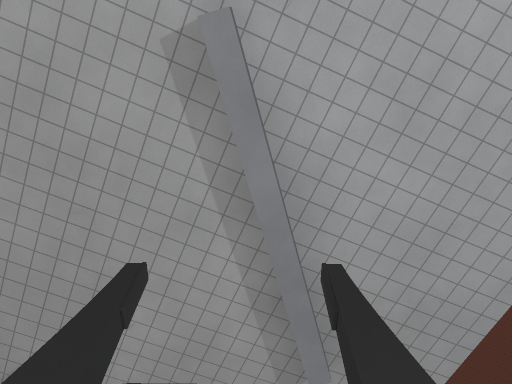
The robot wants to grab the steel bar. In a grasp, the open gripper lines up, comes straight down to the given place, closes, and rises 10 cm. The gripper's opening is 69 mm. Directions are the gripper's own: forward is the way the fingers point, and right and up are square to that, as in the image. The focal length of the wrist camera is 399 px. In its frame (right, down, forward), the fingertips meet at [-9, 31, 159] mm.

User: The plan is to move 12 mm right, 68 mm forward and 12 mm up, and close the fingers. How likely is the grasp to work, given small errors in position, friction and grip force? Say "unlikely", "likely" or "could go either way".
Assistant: unlikely
